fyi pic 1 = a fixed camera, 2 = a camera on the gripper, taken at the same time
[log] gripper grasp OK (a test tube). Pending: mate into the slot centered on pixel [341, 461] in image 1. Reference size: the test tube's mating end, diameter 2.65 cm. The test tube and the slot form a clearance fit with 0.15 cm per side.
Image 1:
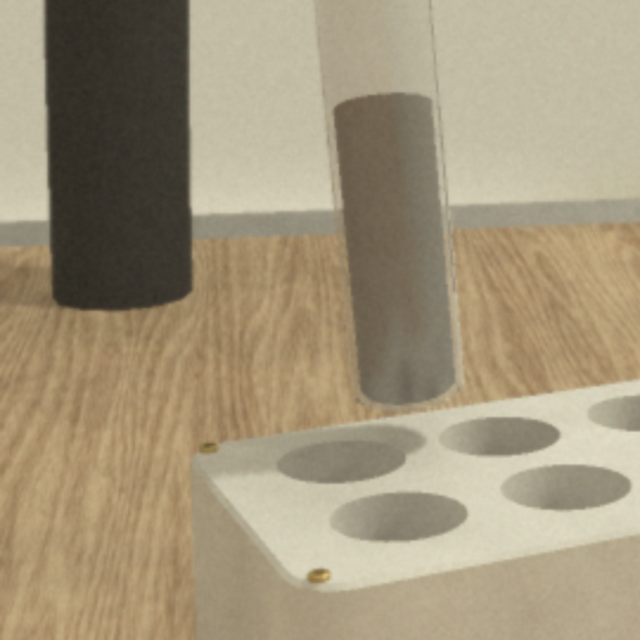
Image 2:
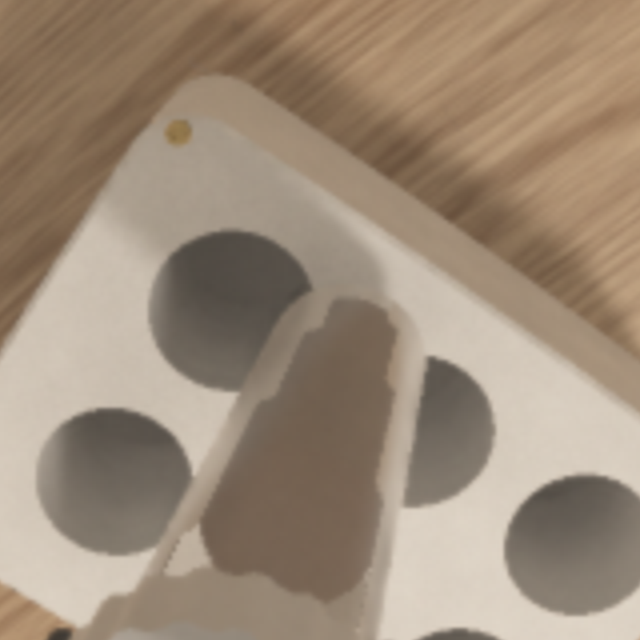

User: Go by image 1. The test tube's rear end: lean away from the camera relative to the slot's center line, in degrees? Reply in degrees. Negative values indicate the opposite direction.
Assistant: -4.8
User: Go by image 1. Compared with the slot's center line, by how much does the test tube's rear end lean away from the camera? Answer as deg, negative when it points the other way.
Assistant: -4.8
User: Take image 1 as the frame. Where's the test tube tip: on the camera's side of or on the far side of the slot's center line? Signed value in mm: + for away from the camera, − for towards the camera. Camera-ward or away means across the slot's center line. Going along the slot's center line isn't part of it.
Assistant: 13
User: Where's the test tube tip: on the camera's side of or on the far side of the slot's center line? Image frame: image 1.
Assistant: far side
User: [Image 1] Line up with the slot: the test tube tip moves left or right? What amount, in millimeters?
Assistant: 16 mm left
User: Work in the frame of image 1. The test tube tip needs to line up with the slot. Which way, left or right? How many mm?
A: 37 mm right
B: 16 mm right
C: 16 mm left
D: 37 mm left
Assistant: C
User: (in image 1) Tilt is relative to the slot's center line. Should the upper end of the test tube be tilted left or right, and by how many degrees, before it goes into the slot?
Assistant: Right, 4.2 degrees
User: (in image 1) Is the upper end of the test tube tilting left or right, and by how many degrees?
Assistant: Left, 4.2 degrees
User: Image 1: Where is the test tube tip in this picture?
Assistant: [408, 390]
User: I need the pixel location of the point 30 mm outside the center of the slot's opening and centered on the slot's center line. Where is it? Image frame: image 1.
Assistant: [339, 336]
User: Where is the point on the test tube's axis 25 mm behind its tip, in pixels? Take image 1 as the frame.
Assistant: [399, 292]
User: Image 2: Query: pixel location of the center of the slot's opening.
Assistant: [231, 312]
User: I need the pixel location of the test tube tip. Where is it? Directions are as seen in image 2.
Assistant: [347, 358]
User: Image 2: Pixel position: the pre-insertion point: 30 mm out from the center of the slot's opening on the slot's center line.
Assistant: [219, 364]
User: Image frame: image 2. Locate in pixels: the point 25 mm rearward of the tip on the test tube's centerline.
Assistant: [330, 406]
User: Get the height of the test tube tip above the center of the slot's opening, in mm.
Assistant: 12
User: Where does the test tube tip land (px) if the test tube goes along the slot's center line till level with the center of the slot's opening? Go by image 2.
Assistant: [346, 338]
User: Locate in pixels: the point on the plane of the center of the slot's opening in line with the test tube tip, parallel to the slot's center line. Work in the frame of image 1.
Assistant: [409, 439]
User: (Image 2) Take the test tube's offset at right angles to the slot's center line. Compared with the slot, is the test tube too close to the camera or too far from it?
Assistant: Too far
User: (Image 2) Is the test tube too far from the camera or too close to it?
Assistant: Too far from the camera, by 3 mm.
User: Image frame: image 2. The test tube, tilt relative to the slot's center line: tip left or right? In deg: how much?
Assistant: 6.4° right
